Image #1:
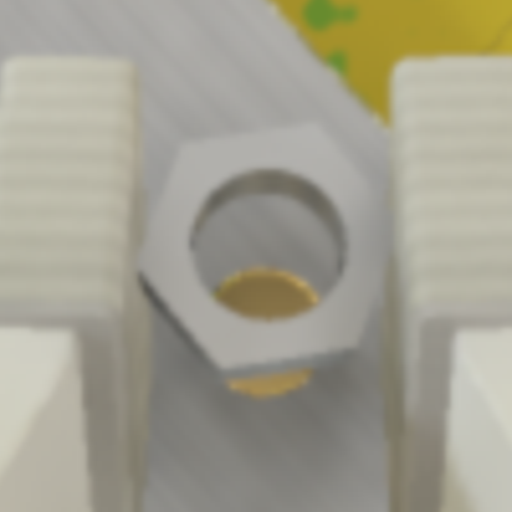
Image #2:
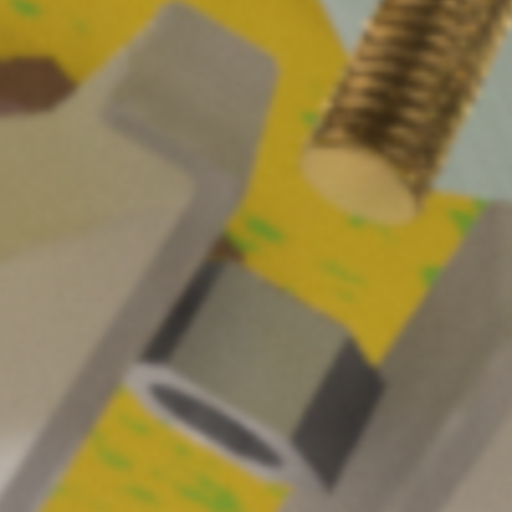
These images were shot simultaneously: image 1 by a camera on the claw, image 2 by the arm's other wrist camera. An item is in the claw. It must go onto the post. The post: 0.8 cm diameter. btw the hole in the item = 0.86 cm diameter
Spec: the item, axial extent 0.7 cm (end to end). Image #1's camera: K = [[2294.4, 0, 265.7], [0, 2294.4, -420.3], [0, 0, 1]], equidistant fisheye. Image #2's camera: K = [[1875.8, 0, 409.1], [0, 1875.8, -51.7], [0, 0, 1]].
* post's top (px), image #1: (263, 332)
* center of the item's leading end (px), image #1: (264, 265)
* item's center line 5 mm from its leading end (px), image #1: (267, 250)
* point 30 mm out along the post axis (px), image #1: (263, 321)
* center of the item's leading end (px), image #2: (277, 320)
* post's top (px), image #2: (358, 186)
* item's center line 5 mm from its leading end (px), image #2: (232, 397)
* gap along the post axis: 7.9 mm
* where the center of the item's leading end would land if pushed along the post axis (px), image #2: (335, 206)
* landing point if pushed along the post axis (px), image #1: (264, 271)
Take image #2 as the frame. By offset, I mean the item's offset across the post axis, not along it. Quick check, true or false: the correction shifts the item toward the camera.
True
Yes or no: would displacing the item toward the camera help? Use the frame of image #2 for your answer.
Yes
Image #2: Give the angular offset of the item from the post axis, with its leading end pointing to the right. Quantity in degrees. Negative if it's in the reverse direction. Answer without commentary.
3
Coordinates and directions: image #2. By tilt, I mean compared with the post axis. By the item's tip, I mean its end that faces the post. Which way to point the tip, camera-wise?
Away from the camera.
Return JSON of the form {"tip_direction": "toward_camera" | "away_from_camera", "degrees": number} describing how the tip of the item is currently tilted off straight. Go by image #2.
{"tip_direction": "toward_camera", "degrees": 7}
